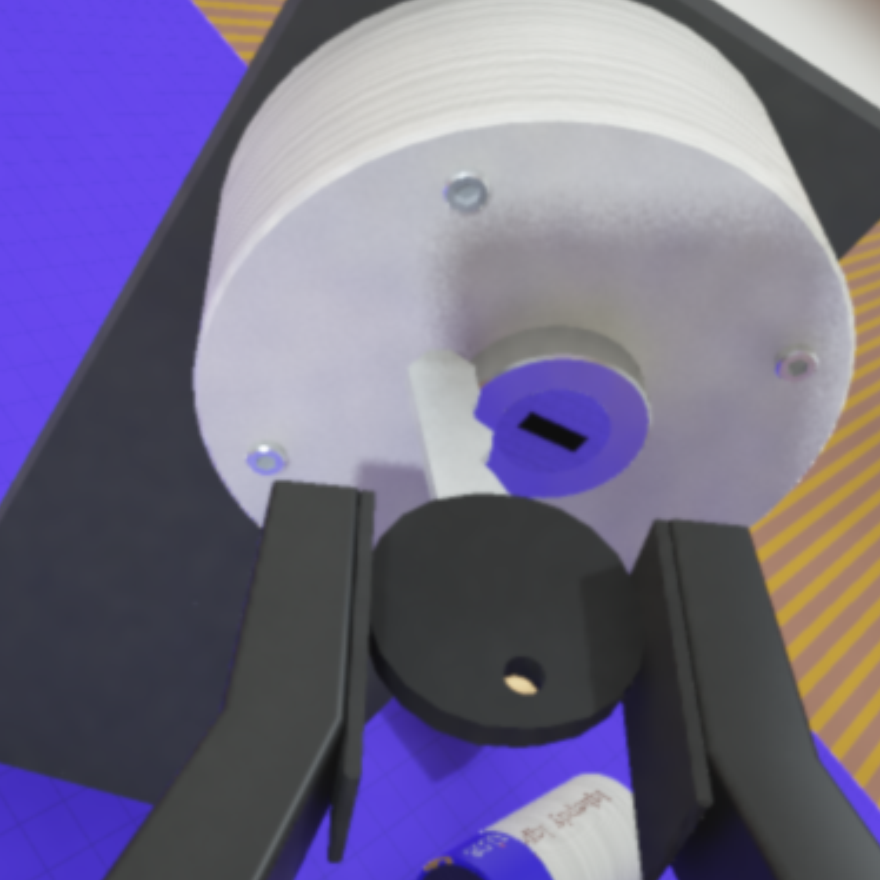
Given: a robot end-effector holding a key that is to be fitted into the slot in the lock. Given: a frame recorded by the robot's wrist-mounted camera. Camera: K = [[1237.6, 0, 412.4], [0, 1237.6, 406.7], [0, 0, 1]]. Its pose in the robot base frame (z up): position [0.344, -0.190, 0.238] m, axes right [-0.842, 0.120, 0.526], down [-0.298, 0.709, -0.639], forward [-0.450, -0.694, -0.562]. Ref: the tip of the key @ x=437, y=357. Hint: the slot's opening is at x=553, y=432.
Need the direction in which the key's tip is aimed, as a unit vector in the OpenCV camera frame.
[-0.16, -0.72, 0.68]
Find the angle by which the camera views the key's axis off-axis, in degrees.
45.5°
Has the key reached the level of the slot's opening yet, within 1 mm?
yes
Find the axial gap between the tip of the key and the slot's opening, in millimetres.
0.4 mm
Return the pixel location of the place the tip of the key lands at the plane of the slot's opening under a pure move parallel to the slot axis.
x=437, y=355
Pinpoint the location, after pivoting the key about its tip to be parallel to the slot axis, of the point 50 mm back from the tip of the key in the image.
x=461, y=720
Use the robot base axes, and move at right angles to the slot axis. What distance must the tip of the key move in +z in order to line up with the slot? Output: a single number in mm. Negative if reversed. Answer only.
-3.3
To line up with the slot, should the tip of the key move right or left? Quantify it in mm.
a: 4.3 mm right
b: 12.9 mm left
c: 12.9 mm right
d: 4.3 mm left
c
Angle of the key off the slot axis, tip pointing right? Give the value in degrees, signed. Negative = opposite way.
-7.1
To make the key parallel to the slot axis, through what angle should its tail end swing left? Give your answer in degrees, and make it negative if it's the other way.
7.1
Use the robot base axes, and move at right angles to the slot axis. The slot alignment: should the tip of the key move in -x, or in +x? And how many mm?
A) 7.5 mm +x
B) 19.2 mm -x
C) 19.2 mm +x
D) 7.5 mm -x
B
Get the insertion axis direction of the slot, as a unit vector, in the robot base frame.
[-0.11, -0.99, 0.00]
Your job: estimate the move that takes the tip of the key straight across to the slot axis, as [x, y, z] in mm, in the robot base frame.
[-19.2, 2.1, -3.3]
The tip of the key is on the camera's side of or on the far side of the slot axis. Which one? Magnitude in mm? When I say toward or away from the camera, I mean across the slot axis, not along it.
camera's side, 14.8 mm
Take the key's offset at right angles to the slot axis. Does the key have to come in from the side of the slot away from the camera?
No
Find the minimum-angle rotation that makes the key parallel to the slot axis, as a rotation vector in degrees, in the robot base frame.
[0, 0, -9]
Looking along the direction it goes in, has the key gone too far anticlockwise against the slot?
Yes
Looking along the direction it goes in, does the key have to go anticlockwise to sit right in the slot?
No
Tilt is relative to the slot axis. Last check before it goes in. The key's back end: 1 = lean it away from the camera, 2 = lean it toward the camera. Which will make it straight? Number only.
2
